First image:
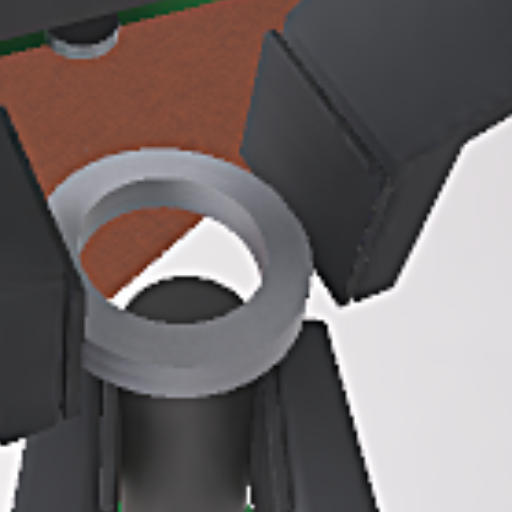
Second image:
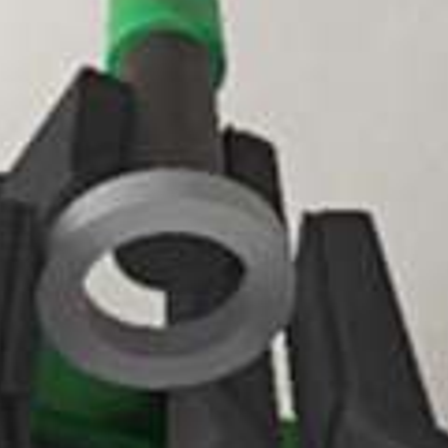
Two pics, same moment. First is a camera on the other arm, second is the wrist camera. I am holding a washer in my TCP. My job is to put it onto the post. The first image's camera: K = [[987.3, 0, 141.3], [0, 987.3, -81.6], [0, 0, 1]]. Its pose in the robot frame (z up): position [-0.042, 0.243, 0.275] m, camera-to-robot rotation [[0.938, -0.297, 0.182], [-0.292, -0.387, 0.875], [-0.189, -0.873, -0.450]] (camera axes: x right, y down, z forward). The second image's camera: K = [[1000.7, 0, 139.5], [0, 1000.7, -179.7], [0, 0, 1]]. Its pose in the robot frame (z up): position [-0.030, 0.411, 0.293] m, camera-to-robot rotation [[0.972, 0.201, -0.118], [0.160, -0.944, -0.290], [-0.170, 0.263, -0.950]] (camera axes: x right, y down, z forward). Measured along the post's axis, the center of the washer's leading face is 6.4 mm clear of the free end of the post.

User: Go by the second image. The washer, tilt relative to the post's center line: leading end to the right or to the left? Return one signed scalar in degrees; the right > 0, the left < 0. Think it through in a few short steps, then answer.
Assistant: Leading end at [164, 265]
10 mm back along its center line: [171, 335]
If it were straight, that would be at [166, 333]
The difference has a component of 5.0 px to the right
At about 8.76 px/mm, that's 5.0 / 8.76 = 0.6 mm
Its back end leans asin(0.6 / 10) = 3° that way, so its leading end points to the left
=> -3
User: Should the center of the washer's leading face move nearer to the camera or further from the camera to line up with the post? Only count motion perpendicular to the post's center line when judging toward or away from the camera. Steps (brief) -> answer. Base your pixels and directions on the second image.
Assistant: The second image: leading end at [164, 265], post at [171, 246]
The first image: leading end at [168, 275], post at [188, 331]
Let g be the gap along the axis, d the offset away from the second image's camera, and s the offset to the right in the second image
s ≈ -0.9 mm
In the second image it looks 2.2 mm out along the axis: 0.7 g + 0.72 d = 2.2
In the first image it looks 5.7 mm out along the axis: 0.63 g - 0.66 d + 0.41 s = 5.7
Solving: g = 6.4 mm, d = -3.1 mm
=> further
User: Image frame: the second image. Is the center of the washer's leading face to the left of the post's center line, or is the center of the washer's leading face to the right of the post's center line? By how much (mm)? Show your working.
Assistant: Leading end at [164, 265], post at [171, 246]
Gap along the axis ≈ 6.4 mm
Pushed straight on, it lands at [164, 227]
Its miss has a component of 7.0 px to the left
Scale that way ≈ 7.7 px/mm
Offset = 7.0 / 7.7 = 0.9 mm
=> 0.9 mm left
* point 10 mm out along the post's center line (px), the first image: [190, 268]
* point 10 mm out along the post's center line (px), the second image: [173, 308]
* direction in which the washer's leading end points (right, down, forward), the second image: [-0.05, -0.40, 0.92]
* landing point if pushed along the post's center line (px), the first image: [168, 314]
